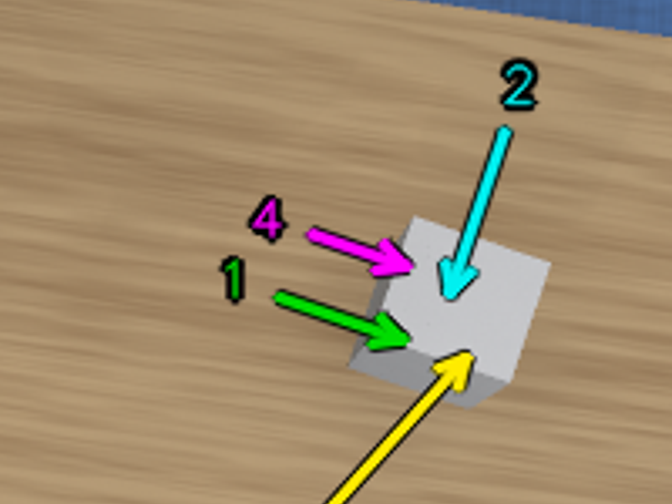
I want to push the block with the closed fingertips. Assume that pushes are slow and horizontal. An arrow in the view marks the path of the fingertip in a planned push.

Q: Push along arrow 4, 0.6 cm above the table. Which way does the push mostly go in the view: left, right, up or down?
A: right

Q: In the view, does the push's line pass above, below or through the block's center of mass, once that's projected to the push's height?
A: Above it

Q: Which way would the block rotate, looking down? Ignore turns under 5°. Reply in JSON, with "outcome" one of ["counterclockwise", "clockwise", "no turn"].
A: {"outcome": "clockwise"}
